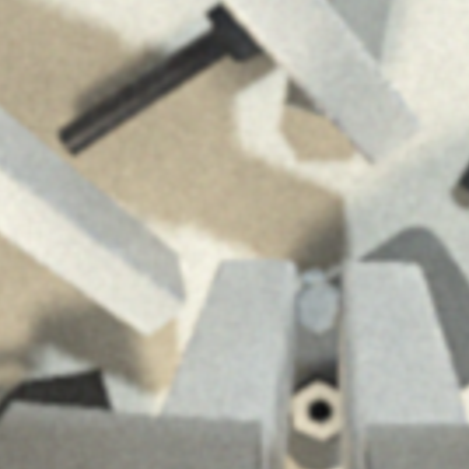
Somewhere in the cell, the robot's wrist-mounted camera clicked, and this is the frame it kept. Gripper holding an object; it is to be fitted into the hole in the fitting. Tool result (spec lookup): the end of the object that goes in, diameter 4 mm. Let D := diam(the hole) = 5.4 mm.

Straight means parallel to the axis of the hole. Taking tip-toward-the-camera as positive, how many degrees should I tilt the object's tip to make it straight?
5 degrees

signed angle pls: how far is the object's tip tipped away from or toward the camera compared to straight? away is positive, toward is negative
+5°

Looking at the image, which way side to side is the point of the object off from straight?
Left

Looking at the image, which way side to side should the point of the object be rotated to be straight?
Right

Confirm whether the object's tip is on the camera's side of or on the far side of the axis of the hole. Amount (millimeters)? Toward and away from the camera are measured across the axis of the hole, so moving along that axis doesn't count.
35.3 mm to the camera's side

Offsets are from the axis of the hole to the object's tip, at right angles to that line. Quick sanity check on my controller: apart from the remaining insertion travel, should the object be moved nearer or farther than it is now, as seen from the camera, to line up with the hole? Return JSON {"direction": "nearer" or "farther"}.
{"direction": "farther"}

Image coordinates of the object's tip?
(313, 281)

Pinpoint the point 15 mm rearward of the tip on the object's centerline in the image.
(316, 299)

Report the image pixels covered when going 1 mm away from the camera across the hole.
4.3

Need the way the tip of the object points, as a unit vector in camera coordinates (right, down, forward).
[-0.03, -0.07, 1.00]

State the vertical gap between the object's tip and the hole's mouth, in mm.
29.3

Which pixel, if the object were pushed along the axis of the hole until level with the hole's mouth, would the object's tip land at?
(321, 244)
